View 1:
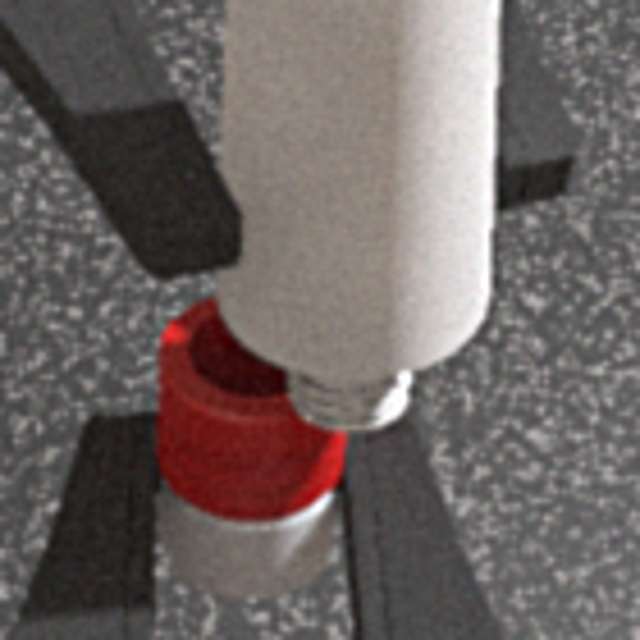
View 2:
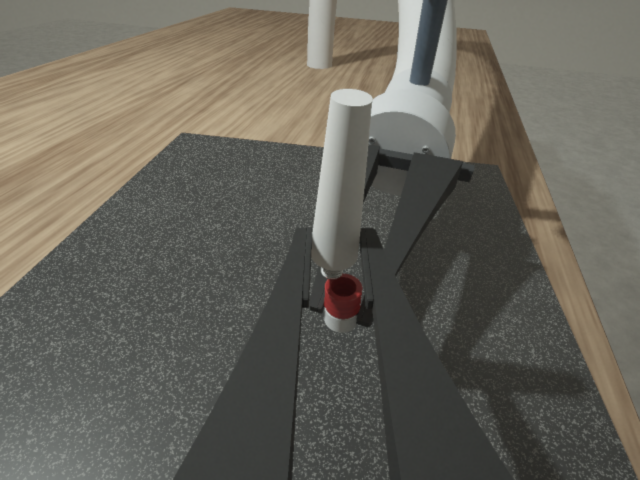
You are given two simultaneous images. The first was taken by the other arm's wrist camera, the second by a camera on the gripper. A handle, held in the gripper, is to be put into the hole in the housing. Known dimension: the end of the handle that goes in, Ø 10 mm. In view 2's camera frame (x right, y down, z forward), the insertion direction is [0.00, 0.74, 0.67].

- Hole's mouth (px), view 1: (255, 351)
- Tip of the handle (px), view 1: (348, 392)
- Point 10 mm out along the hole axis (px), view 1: (259, 260)
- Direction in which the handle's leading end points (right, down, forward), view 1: [0.05, 0.68, 0.73]
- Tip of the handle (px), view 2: (331, 271)
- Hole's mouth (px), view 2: (343, 286)
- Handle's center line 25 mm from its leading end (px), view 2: (336, 230)
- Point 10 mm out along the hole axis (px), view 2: (344, 271)
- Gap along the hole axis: 1 mm
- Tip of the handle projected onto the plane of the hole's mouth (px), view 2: (331, 272)
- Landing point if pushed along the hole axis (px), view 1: (347, 401)
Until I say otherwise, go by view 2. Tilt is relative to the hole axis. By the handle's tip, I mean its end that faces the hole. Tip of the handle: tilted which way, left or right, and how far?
3° to the left
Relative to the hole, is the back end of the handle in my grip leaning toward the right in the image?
Yes
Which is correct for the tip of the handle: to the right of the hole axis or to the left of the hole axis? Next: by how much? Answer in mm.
6 mm left
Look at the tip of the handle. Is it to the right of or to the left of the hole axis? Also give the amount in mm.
6 mm left
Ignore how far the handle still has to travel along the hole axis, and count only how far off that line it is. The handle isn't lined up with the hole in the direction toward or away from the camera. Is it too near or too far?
Too far
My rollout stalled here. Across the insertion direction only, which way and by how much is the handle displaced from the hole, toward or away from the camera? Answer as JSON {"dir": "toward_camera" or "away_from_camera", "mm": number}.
{"dir": "away_from_camera", "mm": 8}
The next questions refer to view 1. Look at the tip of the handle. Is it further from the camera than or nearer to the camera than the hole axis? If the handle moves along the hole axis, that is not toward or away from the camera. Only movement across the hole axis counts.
Nearer
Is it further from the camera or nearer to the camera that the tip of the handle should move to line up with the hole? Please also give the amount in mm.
5 mm further
